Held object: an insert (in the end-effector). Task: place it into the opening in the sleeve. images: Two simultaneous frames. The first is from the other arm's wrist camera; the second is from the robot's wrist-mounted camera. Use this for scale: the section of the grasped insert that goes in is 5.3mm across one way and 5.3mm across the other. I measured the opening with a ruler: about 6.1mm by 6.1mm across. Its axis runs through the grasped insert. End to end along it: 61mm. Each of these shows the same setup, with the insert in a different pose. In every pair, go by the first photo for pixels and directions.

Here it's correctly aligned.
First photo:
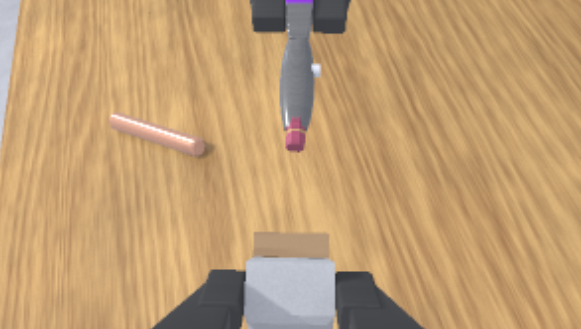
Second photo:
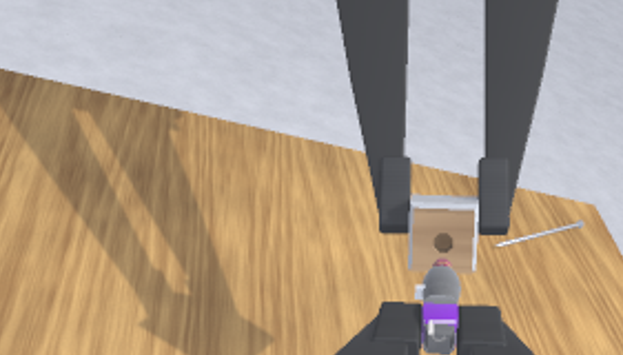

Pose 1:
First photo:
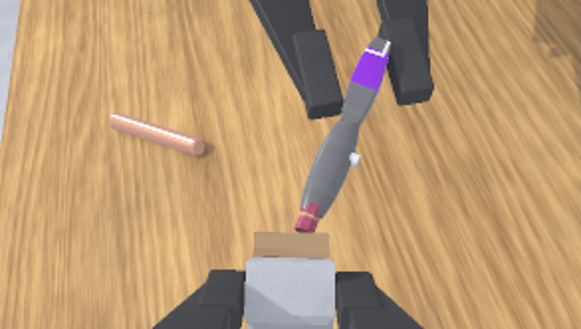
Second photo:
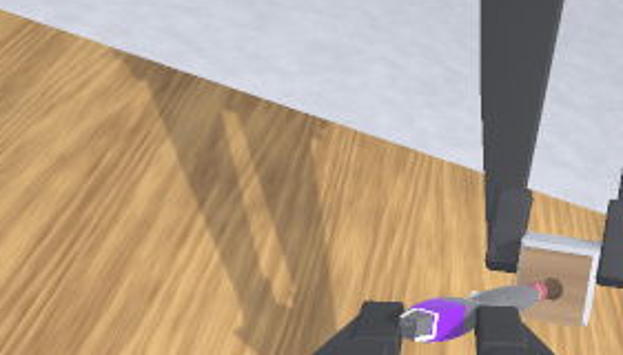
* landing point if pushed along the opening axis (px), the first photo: x=303, y=245

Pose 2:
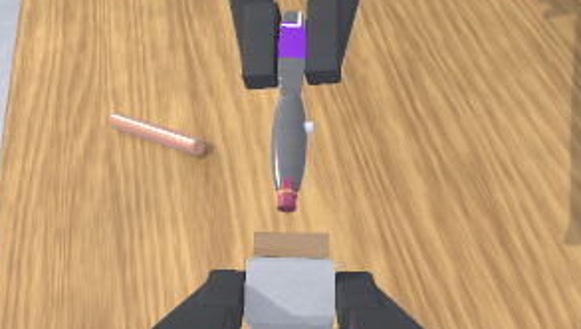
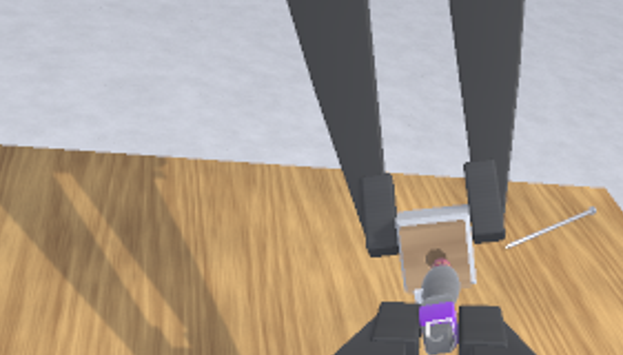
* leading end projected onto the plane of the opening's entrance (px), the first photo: x=285, y=245

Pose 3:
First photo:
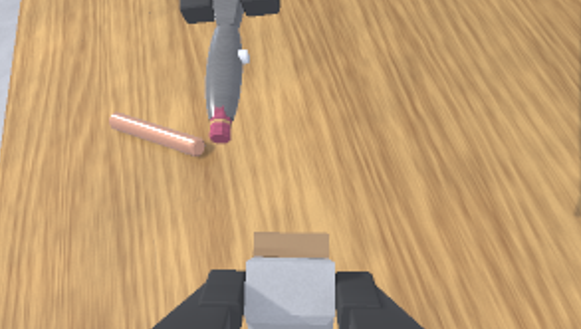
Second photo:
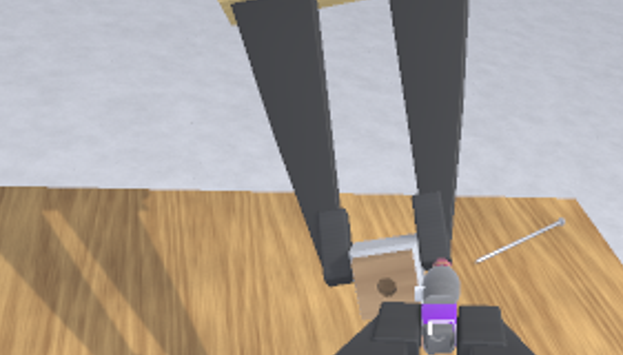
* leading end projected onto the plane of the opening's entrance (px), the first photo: x=214, y=229
